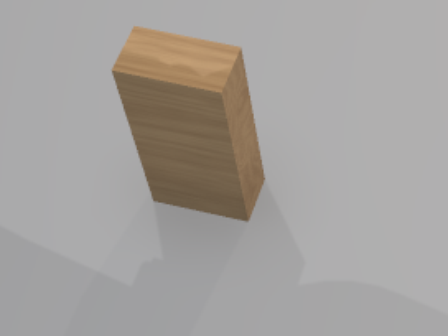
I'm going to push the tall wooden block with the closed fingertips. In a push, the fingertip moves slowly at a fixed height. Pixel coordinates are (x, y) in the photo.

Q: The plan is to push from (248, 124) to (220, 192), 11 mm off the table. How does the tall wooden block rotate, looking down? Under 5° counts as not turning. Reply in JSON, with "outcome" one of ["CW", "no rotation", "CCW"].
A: {"outcome": "CW"}
